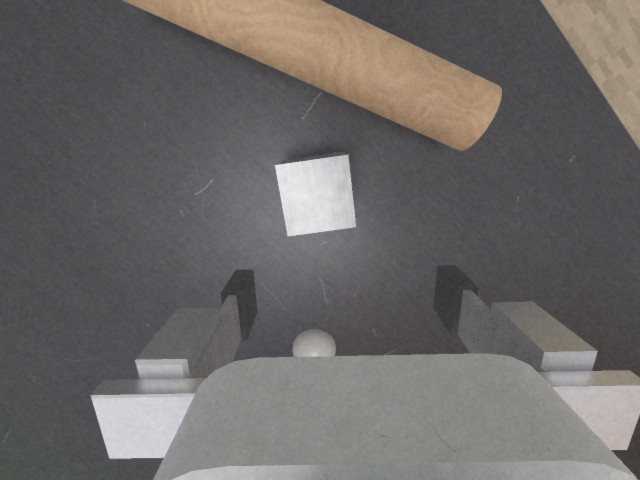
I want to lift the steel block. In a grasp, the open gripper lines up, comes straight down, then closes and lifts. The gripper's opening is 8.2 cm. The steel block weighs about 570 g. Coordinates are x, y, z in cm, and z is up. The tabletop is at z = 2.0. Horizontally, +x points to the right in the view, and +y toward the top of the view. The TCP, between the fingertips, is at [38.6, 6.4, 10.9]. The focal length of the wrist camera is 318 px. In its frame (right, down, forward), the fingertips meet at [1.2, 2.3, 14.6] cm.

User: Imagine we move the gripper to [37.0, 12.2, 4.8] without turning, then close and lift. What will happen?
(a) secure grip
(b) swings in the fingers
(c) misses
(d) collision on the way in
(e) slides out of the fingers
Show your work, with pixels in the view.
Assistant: Open fingertips: [242, 154] and [382, 151]
Their height above the table: 2.8 cm
Way in: clear.
The fingers overlap it by 1.8 cm from their tips.
Width at the pads: 4.0 cm
Once gripped, the pads press on it head-on.
Weight: about 570 g
Center of mass: [317, 190], 1.9 cm horizontally from the middle of where it's gripped
The pads can hold that.
Answer: a

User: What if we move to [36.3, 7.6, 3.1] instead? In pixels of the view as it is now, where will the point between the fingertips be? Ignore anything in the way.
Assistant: [302, 221]

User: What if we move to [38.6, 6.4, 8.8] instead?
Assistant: [342, 271]

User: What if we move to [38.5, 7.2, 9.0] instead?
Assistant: [340, 258]
